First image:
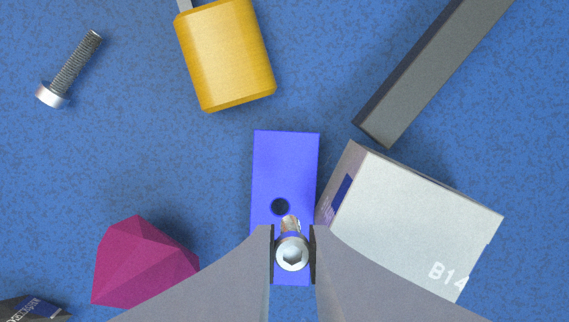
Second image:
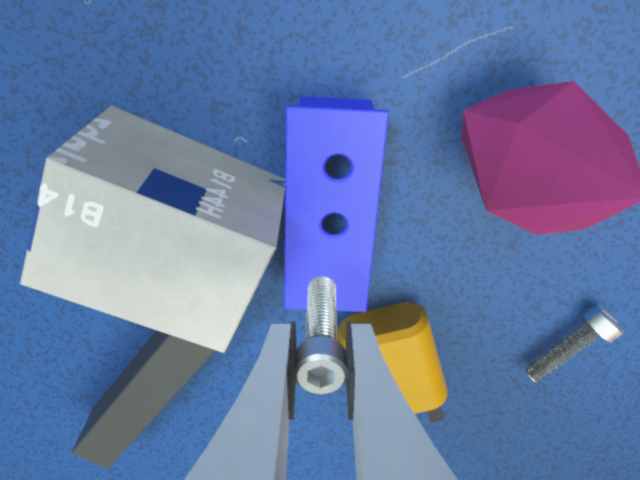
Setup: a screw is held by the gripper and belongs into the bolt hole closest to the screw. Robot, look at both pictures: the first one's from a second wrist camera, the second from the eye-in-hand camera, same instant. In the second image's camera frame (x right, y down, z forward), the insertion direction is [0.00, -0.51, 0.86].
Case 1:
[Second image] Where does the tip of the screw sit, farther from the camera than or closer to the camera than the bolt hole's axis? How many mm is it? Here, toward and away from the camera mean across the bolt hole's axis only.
2.0 mm farther
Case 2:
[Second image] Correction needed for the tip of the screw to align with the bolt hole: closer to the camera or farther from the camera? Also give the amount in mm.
2.0 mm closer
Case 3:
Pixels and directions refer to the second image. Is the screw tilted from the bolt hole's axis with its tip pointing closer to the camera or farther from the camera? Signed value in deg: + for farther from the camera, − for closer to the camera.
0
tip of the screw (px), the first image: (289, 223)
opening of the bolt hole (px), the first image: (280, 207)
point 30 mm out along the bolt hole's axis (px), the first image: (279, 226)
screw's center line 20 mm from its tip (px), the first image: (291, 239)
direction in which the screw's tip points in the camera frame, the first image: [-0.01, -0.16, 0.99]
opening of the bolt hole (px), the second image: (334, 225)
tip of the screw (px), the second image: (321, 286)
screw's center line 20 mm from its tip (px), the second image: (321, 332)
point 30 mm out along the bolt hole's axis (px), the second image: (336, 275)
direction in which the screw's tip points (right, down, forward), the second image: [0.01, -0.51, 0.86]
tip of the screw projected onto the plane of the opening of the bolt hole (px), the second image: (322, 230)
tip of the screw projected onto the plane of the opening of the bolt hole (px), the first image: (288, 203)
